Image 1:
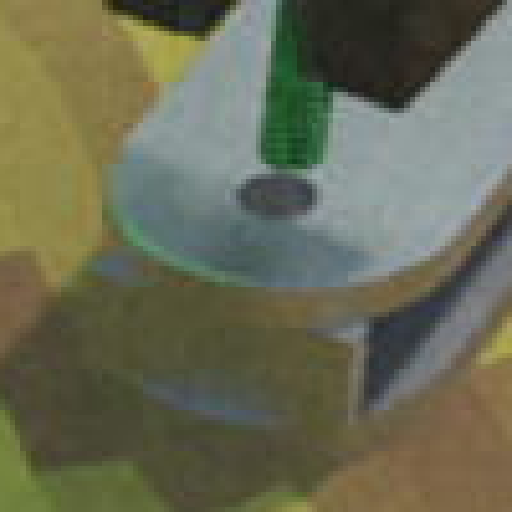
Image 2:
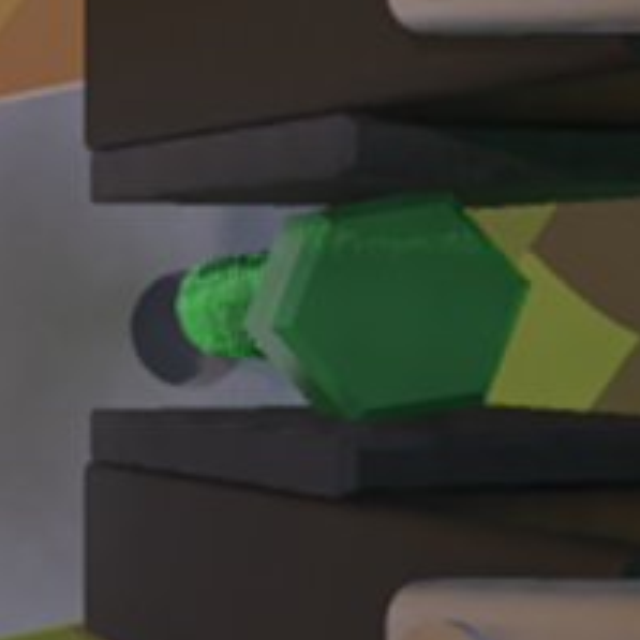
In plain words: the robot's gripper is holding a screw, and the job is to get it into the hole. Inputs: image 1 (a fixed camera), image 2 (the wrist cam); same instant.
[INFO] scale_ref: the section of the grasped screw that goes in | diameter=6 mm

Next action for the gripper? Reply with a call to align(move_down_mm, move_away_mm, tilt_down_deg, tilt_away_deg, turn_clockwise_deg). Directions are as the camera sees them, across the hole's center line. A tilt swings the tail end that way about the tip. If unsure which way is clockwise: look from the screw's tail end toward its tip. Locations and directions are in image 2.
align(1.2, -0.5, -2, 8, 0)
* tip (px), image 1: (290, 158)
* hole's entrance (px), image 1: (277, 195)
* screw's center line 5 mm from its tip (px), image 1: (297, 106)
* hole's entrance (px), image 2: (189, 329)
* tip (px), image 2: (228, 306)
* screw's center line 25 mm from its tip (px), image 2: (392, 306)
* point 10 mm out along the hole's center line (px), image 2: (263, 324)
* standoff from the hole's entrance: 5 mm
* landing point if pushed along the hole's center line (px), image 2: (195, 309)
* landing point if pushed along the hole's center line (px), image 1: (286, 202)
